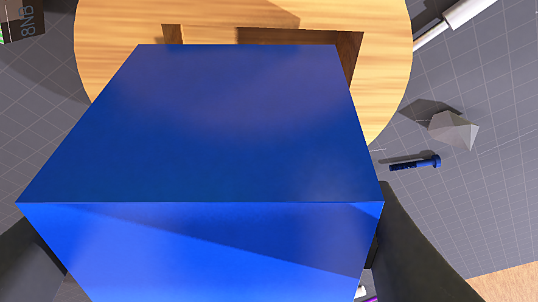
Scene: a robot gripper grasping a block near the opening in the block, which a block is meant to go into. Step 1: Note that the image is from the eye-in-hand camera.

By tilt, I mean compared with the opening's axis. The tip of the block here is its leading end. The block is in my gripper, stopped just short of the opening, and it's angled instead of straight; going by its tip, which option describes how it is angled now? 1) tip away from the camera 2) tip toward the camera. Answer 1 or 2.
1
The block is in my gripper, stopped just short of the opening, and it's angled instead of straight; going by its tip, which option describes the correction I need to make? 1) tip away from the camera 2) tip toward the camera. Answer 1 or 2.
2
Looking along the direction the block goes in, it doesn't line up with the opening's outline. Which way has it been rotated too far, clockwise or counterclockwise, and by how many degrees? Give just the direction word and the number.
counterclockwise 3
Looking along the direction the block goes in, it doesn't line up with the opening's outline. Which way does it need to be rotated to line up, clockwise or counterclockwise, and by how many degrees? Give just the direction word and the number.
clockwise 3
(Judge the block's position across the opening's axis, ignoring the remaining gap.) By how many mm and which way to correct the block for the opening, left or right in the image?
6.9 mm right
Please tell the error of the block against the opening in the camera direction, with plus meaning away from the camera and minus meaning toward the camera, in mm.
+0.8 mm
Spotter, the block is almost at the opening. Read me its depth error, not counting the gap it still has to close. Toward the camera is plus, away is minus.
-0.8 mm
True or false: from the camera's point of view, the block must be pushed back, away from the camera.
False
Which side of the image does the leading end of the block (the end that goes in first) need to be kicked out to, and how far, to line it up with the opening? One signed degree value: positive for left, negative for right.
3°
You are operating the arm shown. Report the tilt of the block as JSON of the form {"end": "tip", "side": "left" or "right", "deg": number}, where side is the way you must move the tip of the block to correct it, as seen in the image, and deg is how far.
{"end": "tip", "side": "left", "deg": 3}
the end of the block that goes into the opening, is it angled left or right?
right
